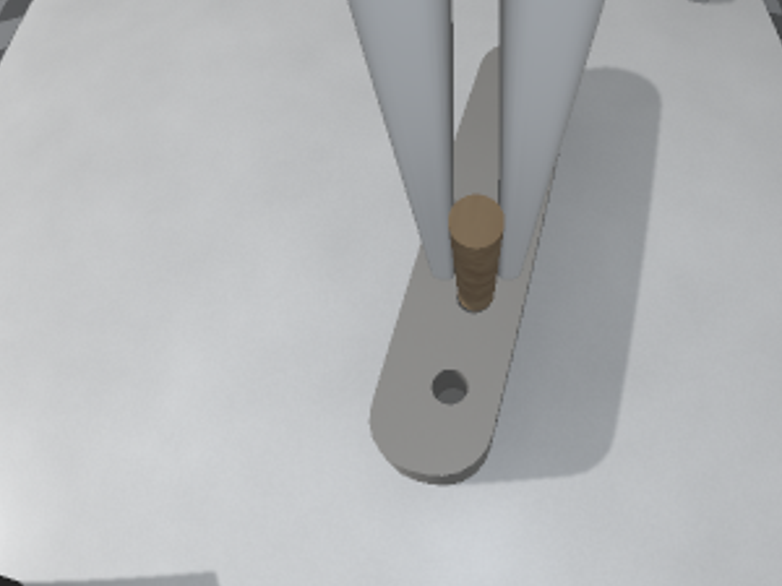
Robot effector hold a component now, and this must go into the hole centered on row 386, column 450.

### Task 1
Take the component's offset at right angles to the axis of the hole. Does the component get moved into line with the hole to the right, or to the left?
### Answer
left
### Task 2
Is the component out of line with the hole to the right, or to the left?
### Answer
right
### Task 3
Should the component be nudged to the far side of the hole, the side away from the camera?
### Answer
No
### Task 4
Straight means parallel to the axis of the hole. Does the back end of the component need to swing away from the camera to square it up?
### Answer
Yes
